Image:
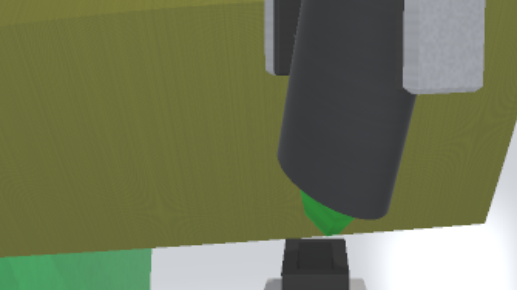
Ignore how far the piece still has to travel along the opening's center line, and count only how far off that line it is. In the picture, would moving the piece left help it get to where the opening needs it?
Yes
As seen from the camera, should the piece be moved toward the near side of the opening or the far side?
near
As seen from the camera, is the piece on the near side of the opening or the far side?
far
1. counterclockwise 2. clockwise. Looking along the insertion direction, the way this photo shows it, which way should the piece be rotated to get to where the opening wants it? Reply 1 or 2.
2
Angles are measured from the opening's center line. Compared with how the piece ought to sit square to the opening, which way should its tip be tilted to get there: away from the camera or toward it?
Toward it
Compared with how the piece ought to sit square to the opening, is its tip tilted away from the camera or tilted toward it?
Away from the camera
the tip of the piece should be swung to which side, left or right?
right
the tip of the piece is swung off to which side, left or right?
left
